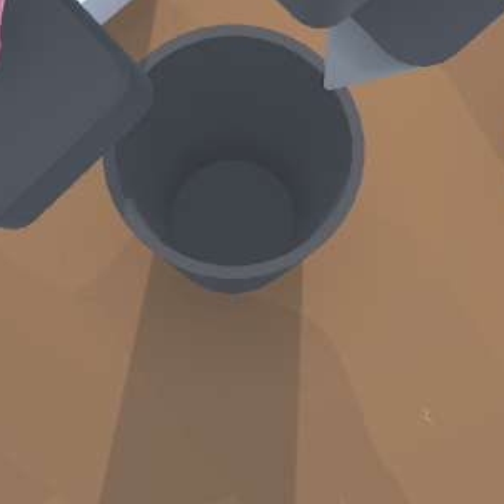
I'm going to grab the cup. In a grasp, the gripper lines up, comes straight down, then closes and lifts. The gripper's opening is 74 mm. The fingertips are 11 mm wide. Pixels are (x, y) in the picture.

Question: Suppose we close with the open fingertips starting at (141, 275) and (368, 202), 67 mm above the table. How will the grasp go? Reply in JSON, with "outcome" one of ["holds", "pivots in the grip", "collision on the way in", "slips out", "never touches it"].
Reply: {"outcome": "holds"}
